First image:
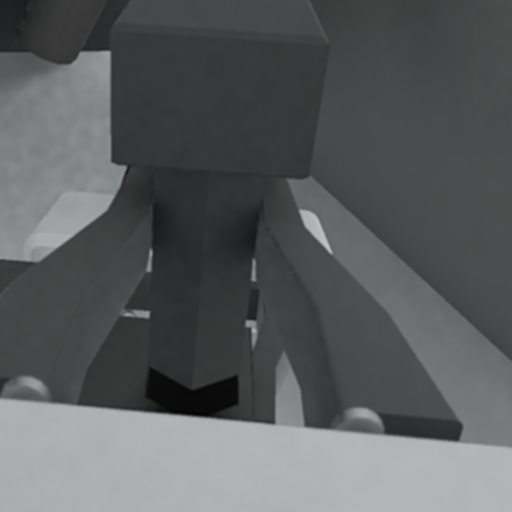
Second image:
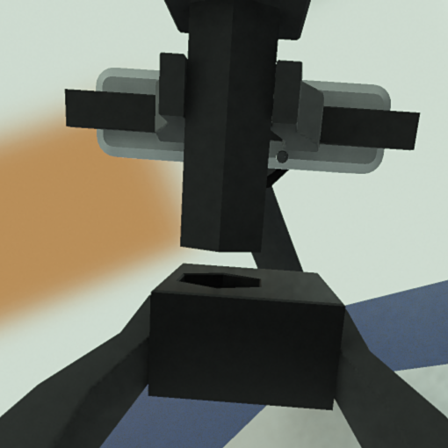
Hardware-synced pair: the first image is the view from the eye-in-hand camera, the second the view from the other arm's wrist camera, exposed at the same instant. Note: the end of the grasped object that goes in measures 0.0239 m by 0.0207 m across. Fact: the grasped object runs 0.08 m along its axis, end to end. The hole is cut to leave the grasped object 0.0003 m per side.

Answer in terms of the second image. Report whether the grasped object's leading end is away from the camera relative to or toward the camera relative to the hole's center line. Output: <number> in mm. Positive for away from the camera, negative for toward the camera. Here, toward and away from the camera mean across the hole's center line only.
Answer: -0.2
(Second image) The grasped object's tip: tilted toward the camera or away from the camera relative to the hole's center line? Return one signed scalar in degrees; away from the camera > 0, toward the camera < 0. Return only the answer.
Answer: 0.4
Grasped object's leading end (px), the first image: [195, 350]
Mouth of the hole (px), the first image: [192, 379]
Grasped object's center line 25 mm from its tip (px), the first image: [201, 262]
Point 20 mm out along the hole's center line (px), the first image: [197, 314]
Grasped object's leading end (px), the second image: [221, 247]
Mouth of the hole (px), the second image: [220, 279]
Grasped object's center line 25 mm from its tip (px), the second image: [228, 148]
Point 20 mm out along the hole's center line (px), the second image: [225, 204]
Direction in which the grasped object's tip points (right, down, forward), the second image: [-0.07, 0.97, 0.25]
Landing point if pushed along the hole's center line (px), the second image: [219, 279]
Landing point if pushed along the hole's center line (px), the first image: [192, 378]
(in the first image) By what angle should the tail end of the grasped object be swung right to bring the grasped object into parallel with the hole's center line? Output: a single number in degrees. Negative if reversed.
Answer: 0.1
